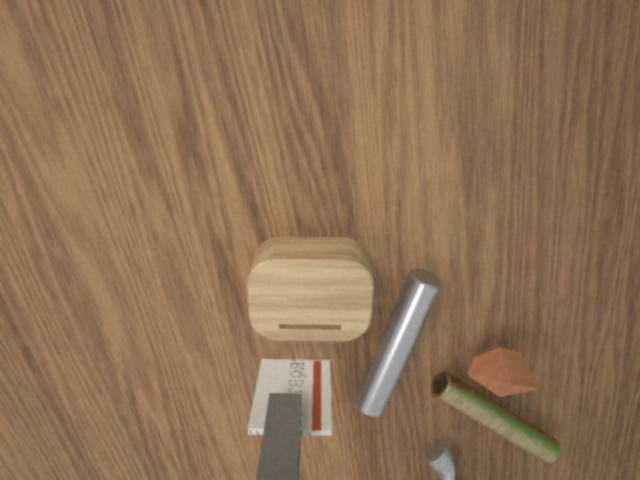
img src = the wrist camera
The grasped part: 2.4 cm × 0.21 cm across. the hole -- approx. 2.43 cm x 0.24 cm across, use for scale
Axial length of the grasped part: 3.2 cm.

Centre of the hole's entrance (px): [310, 327]
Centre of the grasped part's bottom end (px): [295, 361]
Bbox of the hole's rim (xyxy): [279, 324, 341, 330]
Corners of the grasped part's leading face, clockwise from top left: [261, 358], [329, 359], [329, 364], [261, 363]
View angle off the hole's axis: 36°
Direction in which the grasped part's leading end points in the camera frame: [0.00, -0.38, 0.92]
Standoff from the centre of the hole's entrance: 20 mm
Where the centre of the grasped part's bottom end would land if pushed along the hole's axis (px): [298, 327]
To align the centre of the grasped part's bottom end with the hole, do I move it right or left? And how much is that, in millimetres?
5 mm right
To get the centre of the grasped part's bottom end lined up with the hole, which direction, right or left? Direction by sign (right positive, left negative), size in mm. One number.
5
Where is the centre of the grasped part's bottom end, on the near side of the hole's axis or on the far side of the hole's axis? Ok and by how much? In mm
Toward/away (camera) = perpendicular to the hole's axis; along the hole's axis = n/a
0 mm
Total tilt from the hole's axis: 2°
